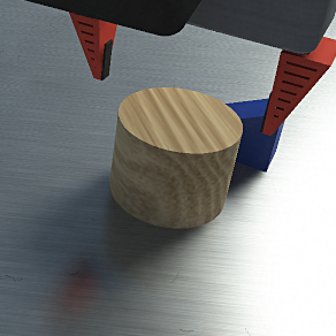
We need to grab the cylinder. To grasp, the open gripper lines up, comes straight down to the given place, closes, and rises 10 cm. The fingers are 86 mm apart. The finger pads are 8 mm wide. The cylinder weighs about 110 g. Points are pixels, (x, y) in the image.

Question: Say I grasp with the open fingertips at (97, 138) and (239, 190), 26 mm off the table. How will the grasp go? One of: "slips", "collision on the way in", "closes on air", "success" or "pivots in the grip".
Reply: success
